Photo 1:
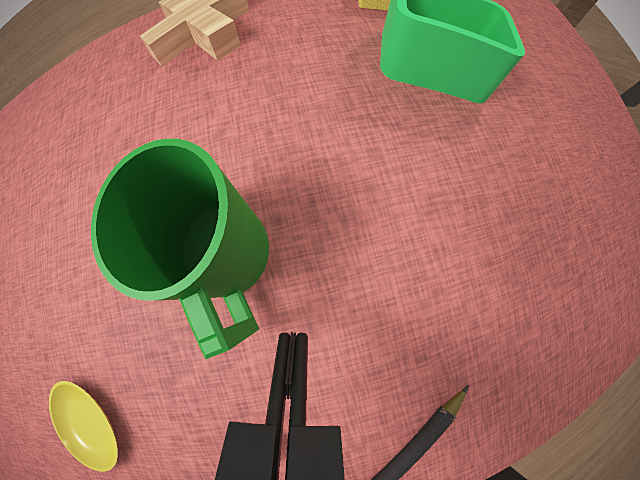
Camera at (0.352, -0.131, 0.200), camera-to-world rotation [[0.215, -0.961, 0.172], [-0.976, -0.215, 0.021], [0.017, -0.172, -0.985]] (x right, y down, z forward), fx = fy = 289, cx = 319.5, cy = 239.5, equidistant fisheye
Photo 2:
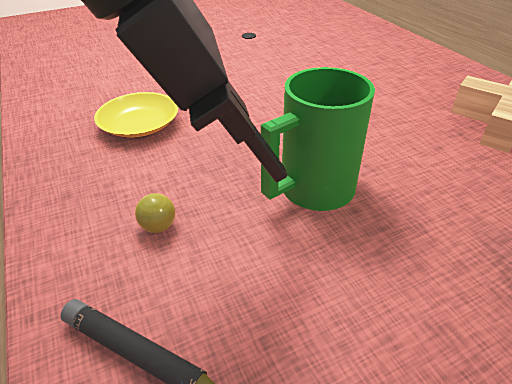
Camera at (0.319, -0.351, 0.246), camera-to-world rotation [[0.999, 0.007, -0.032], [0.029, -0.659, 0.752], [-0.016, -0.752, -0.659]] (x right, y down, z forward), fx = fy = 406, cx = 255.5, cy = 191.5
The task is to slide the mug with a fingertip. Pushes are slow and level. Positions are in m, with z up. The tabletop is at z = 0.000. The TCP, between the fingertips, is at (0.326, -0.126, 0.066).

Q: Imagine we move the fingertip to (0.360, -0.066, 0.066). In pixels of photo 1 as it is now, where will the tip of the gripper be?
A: (191, 242)

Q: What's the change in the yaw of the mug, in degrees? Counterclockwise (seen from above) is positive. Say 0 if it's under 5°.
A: 0
